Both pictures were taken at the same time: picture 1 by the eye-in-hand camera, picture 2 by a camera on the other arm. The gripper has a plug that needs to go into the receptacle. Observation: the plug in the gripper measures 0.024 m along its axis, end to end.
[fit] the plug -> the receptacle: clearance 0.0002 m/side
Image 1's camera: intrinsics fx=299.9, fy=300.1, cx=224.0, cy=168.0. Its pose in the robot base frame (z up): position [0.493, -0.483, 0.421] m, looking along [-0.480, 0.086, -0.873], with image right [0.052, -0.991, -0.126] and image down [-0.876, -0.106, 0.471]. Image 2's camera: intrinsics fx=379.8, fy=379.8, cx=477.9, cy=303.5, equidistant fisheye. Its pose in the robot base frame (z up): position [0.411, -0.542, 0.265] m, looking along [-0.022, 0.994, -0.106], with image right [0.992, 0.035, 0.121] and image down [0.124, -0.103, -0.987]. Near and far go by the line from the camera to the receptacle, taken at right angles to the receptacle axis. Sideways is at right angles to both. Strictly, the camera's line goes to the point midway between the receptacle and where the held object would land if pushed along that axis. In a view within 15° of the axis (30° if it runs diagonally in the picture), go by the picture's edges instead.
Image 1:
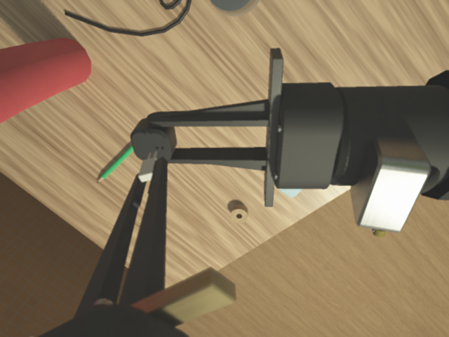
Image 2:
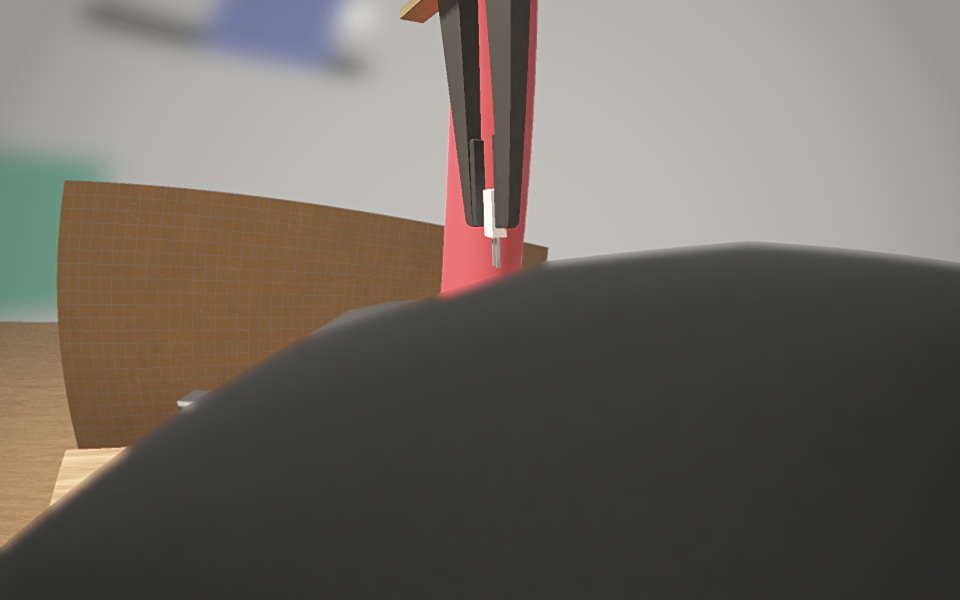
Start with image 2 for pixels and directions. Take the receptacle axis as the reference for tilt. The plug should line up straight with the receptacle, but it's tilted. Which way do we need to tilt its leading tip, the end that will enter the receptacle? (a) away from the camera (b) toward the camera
b

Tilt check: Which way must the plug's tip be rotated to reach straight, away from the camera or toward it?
The tip must be rotated 9.1° toward the camera.

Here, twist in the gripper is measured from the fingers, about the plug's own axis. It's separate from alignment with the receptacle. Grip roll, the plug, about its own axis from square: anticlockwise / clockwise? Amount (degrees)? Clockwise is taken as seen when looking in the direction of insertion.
Unclear from this view: somewhere between 27.0° clockwise and 5.0° anticlockwise. I'd look again from closer, or from another side.

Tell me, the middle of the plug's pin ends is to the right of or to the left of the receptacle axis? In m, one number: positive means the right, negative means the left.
0.003

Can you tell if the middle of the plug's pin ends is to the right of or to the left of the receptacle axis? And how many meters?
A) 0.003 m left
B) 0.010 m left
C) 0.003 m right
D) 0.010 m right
C

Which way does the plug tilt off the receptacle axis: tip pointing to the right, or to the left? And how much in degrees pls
0.2° left

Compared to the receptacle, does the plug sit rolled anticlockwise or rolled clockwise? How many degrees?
Can't tell exactly from this view: somewhere between 8.0° anticlockwise and 40.0° anticlockwise. A closer look or another angle would help.
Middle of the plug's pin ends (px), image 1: (153, 152)
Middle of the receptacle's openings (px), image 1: (159, 147)
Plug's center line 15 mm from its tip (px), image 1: (149, 167)
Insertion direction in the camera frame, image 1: [0.12, -0.61, 0.79]
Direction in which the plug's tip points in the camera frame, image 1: [-0.04, -0.61, 0.79]
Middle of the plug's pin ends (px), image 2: (496, 266)
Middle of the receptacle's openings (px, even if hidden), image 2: (486, 298)
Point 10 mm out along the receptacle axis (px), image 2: (485, 266)
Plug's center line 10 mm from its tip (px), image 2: (495, 234)
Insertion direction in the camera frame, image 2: [0.04, 0.99, 0.11]
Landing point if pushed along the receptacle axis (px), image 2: (497, 298)
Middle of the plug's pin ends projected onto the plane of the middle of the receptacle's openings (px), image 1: (158, 143)
